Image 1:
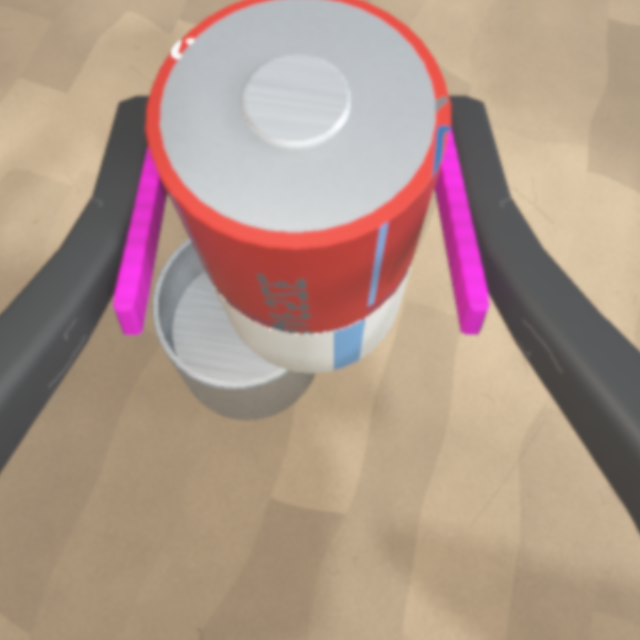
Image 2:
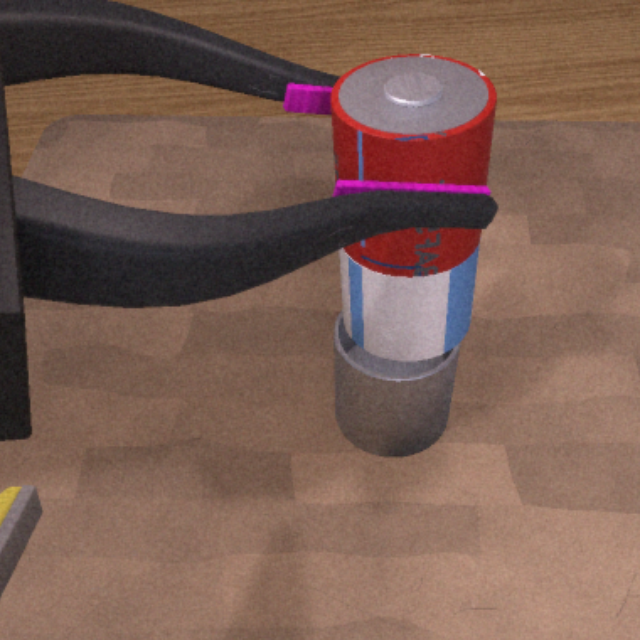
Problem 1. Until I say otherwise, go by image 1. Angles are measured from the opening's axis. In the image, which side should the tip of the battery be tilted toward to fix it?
Left

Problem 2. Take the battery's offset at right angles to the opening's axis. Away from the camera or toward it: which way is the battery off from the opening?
toward

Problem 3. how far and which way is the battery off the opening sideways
14.8 mm right

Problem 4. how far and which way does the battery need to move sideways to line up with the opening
14.8 mm left

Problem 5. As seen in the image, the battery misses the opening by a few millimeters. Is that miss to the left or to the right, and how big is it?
To the right, 14.8 mm
